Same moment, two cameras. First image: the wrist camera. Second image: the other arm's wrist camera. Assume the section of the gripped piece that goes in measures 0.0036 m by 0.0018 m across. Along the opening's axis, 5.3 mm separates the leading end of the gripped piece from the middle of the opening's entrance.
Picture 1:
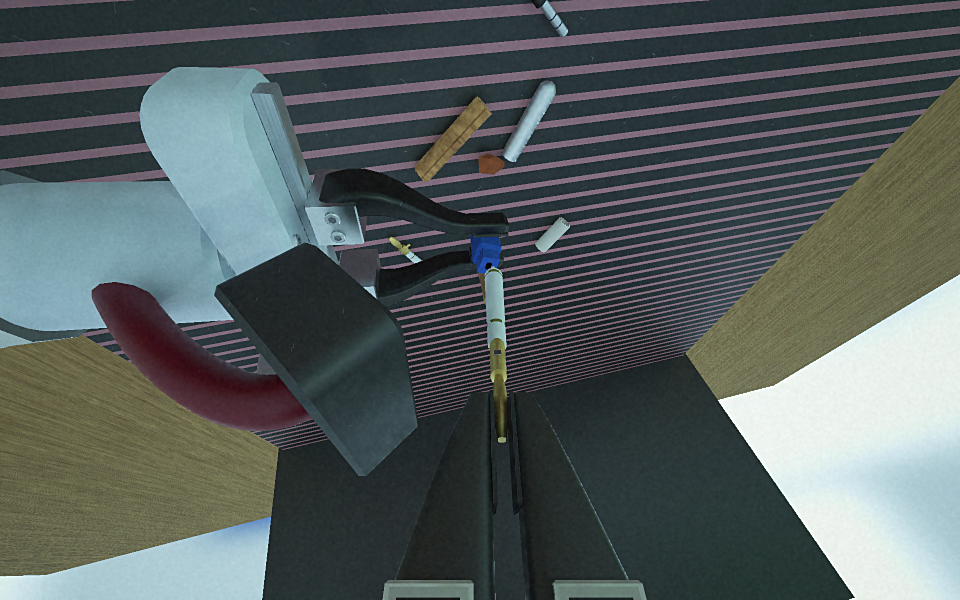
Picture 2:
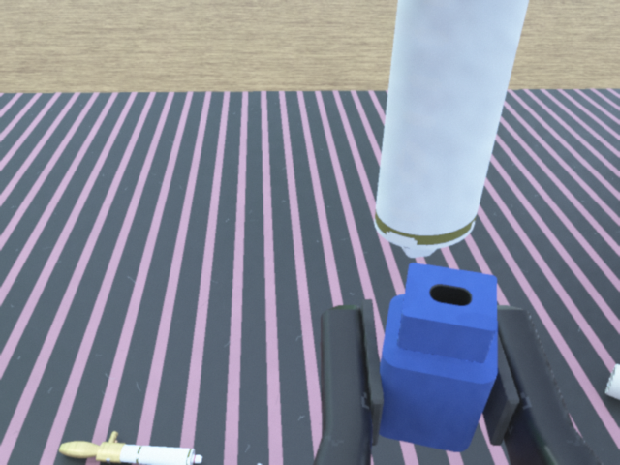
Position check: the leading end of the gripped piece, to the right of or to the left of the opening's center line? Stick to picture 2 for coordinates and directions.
left
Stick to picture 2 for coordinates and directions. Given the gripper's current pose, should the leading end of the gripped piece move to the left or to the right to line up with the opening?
right
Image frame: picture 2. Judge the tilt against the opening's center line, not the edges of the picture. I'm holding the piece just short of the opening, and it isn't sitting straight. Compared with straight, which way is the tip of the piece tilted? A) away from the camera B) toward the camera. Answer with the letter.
A
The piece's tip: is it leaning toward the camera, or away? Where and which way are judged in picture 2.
away
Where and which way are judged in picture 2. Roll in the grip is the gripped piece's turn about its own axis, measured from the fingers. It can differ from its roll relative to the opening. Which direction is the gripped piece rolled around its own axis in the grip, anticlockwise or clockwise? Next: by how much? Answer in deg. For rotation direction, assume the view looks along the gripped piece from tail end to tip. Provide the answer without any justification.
anticlockwise, 5°
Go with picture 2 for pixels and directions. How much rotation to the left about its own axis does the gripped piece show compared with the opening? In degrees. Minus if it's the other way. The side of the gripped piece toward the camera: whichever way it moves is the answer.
-22
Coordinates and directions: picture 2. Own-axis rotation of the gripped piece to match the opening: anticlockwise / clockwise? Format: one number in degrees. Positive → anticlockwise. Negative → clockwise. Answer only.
-22
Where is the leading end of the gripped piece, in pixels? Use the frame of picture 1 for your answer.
(493, 268)
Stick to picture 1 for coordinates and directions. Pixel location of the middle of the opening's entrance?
(488, 266)
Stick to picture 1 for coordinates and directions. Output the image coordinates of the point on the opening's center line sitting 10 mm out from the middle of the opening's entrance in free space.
(490, 283)
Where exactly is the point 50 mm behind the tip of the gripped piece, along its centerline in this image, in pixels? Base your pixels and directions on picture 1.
(499, 381)
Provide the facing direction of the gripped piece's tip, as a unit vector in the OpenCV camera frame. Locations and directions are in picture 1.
[0.00, -0.75, 0.67]
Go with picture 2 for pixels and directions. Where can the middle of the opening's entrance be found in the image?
(450, 294)
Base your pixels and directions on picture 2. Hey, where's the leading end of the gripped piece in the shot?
(418, 251)
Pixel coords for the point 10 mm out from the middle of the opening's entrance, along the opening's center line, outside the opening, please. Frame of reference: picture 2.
(468, 223)
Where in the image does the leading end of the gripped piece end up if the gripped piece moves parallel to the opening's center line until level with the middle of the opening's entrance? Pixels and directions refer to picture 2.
(412, 287)
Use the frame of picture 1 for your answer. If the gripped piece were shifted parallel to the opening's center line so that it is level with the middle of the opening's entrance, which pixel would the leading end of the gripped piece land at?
(491, 259)
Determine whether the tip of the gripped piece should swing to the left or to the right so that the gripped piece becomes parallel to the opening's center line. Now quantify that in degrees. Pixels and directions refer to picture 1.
left, 4°
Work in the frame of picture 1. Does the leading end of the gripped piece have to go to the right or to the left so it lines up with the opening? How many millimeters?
left, 1.7 mm
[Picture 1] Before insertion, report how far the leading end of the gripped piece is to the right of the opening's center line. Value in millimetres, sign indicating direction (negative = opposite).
1.7
